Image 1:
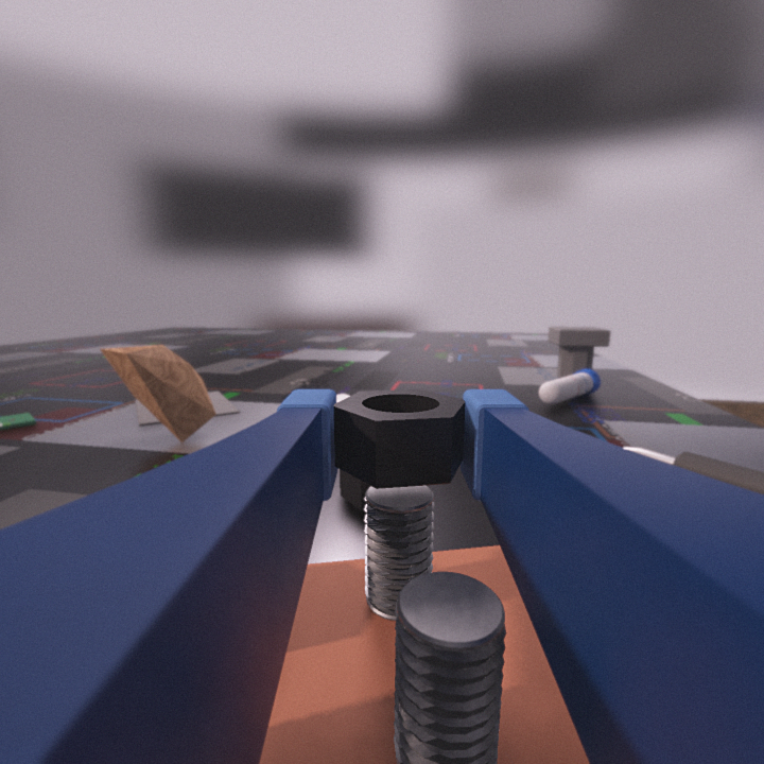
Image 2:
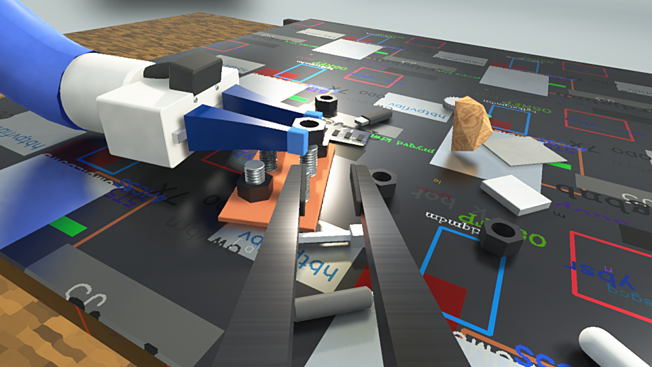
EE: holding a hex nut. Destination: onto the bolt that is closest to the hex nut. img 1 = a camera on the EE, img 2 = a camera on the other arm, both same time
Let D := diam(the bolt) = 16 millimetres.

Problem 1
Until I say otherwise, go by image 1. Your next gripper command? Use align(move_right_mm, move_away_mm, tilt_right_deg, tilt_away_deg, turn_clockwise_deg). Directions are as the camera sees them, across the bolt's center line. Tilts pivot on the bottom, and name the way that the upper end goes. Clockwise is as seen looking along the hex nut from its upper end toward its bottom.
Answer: align(-0.1, 0.3, 0, 0, 0)
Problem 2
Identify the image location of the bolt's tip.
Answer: (399, 492)
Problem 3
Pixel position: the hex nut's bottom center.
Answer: (400, 462)
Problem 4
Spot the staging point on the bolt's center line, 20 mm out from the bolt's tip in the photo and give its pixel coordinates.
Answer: (400, 406)
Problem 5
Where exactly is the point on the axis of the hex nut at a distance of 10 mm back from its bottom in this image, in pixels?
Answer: (400, 418)
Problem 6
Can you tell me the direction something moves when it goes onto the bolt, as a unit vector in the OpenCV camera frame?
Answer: [0.00, 0.98, 0.19]
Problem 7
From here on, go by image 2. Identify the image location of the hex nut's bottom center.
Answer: (308, 138)
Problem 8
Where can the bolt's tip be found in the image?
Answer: (308, 146)
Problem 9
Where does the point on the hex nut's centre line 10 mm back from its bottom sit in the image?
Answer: (309, 127)
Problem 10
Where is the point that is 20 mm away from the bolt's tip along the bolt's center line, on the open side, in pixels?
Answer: (309, 124)
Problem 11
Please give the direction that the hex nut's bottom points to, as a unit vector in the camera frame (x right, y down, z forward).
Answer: [-0.06, 0.84, 0.54]
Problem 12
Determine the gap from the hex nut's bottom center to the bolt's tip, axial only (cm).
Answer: 0.73
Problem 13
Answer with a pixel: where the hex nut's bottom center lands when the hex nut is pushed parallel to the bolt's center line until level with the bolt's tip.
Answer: (308, 146)
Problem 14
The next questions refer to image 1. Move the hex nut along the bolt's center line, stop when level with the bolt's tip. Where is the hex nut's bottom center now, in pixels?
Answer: (399, 493)
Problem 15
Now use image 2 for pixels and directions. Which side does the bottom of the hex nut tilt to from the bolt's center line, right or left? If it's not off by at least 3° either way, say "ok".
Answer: ok
